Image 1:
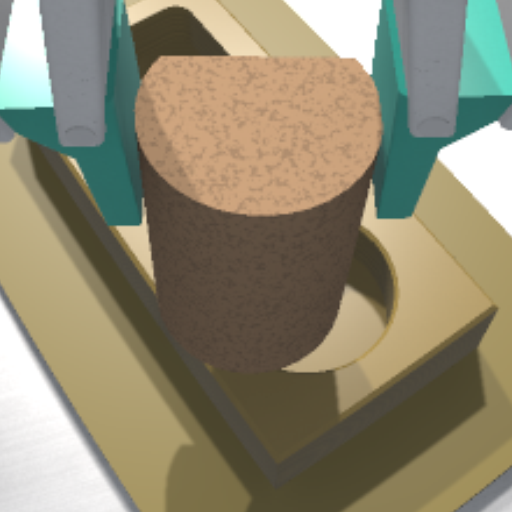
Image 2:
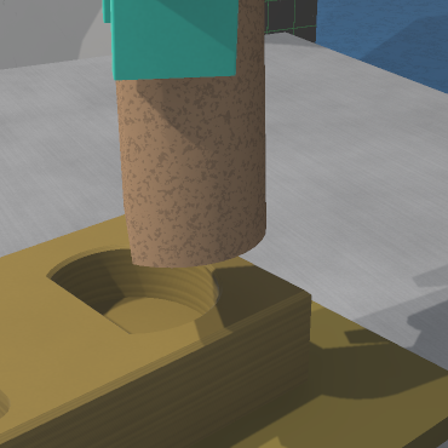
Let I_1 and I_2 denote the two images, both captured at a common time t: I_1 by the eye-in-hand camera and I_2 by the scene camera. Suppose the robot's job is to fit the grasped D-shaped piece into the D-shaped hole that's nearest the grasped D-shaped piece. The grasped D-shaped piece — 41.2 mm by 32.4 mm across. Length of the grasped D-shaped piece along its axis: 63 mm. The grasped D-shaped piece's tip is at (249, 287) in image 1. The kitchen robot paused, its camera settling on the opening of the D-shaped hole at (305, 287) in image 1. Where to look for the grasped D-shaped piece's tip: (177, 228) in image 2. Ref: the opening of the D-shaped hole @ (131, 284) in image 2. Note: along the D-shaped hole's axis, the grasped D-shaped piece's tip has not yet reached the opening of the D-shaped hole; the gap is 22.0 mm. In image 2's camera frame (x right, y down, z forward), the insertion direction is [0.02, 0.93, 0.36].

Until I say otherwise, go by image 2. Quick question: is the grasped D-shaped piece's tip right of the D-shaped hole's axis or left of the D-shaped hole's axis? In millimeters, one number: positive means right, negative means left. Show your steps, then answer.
Tip at (177, 228), D-shaped hole at (131, 284)
Gap along the axis ≈ 22.0 mm
Pushed straight in, it lands at (178, 310)
Its miss has a component of 46.4 px right
Scale that way ≈ 3.99 px/mm
Offset = 46.4 / 3.99 = 11.6 mm
So: 11.6

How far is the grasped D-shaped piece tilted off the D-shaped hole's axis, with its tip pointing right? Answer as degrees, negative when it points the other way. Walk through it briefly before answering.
Tip at (177, 228)
30 mm back along its center line: (172, 105)
If it were straight, that would be at (176, 107)
The difference has a component of 3.9 px left
At about 4.48 px/mm, that's 3.9 / 4.48 = 0.9 mm
Its top leans asin(0.9 / 30) = 2° that way, so its tip points right
So: 2

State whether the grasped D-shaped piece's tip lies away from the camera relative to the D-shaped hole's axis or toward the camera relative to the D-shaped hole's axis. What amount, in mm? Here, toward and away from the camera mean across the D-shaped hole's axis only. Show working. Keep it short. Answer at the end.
Image 2: tip at (177, 228), D-shaped hole at (131, 284)
Image 1: tip at (249, 287), D-shaped hole at (305, 287)
Let g be the gap along the axis, d the offset away from image 2's camera, and s the offset to the right in image 2
s ≈ 11.6 mm
In image 2 it looks 12.6 mm out along the axis: 0.87 g + 0.49 d - 0.01 s = 12.6
In image 1 it looks -12.5 mm across the axis (right is positive): 1.0 d + 0.05 s = -12.5
Solving: g = 22.0 mm, d = -13.1 mm
So: 13.1 mm toward

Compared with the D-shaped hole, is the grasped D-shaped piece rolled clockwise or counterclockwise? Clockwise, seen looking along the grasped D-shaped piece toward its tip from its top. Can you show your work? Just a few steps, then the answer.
Across its tip, its midline runs from (109, 234) to (245, 223)
Matched to the D-shaped hole, that would run from (122, 249) to (228, 210)
So it's rolled about 33° clockwise
So: clockwise

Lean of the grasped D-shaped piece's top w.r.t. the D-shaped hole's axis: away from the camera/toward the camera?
away

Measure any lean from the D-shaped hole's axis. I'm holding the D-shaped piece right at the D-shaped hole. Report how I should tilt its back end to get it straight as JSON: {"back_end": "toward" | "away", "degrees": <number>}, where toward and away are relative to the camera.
{"back_end": "toward", "degrees": 2}
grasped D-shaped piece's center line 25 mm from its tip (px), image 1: (252, 230)
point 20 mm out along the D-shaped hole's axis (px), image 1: (309, 249)
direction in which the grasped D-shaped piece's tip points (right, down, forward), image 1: [-0.03, 0.58, 0.81]
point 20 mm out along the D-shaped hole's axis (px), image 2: (129, 213)
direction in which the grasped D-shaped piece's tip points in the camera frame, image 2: [0.05, 0.94, 0.32]
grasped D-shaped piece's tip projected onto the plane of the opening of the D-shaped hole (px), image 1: (250, 327)
